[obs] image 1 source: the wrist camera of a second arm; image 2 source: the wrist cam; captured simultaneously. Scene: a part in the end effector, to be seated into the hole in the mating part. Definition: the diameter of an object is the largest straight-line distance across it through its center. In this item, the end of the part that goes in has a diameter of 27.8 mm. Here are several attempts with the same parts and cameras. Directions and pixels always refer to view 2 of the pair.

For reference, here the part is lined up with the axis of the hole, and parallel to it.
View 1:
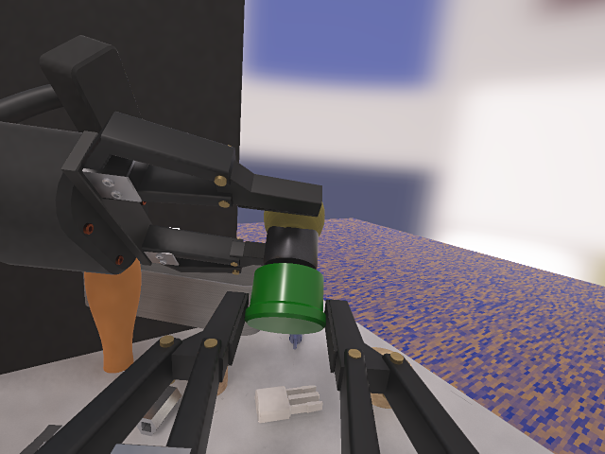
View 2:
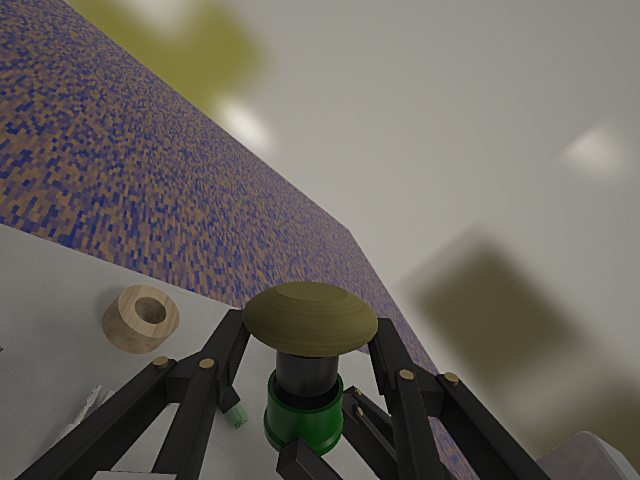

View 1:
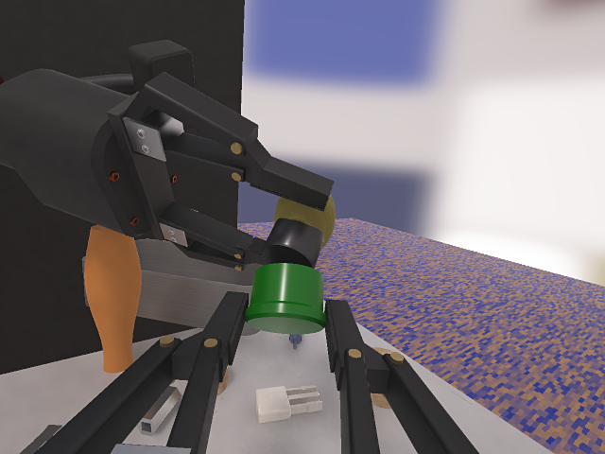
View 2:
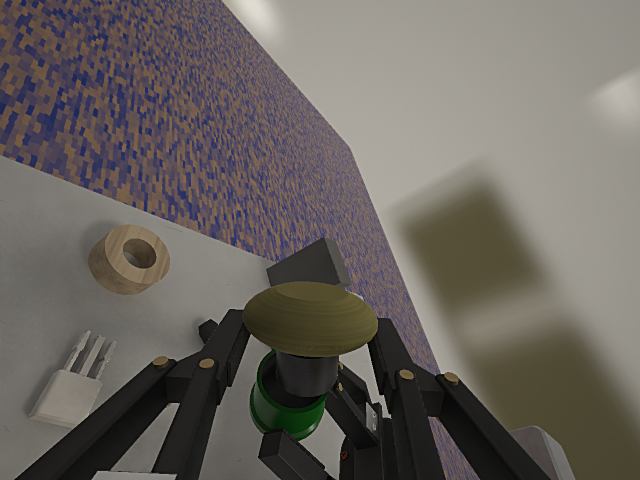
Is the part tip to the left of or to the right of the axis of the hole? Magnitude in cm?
0.5 cm right
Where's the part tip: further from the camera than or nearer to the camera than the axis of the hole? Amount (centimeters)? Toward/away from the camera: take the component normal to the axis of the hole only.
0.1 cm nearer
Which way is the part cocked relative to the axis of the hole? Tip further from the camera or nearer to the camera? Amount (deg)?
14° nearer
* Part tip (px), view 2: x=306, y=374
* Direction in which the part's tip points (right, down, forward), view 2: [-0.07, 0.96, 0.29]
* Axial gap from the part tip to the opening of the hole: 0.6 cm

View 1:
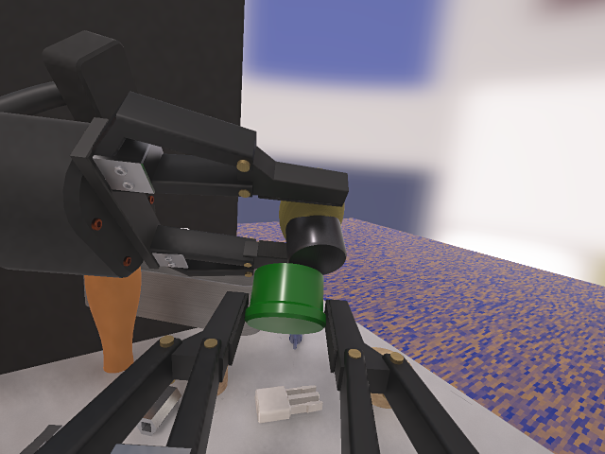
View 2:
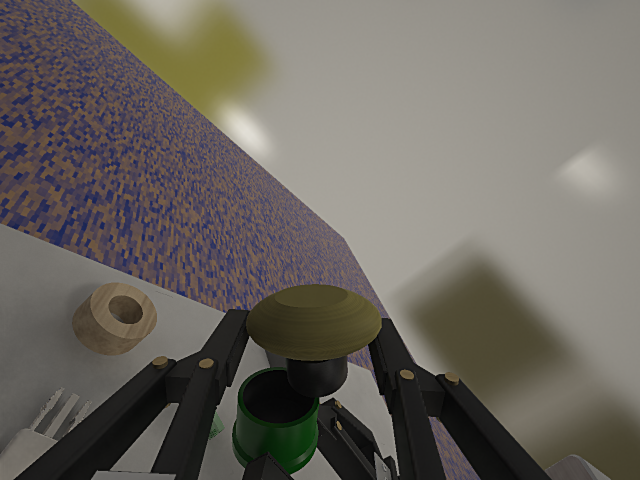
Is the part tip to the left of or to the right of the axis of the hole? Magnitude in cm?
1.6 cm right
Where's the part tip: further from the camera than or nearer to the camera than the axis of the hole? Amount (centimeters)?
1.2 cm further
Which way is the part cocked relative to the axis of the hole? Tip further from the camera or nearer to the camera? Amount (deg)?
7° further
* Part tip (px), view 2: x=317, y=373
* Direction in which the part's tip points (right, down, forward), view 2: [0.06, 0.92, 0.38]
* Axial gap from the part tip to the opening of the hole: 0.3 cm

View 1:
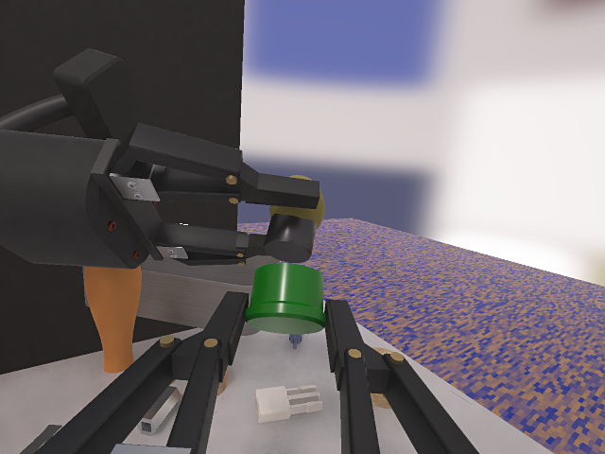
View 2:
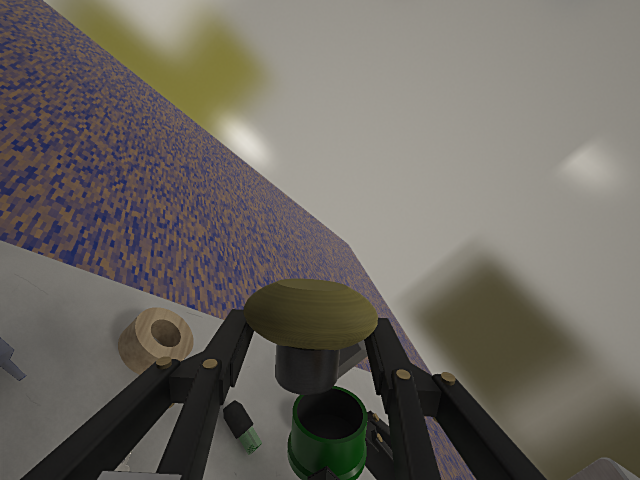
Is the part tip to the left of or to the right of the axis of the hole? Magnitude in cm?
1.2 cm left
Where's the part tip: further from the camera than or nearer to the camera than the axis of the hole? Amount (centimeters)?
0.2 cm nearer
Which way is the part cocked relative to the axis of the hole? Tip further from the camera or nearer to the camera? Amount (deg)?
7° nearer
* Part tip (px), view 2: x=306, y=376
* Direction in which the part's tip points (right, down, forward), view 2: [-0.07, 0.99, 0.12]
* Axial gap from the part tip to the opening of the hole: 1.9 cm
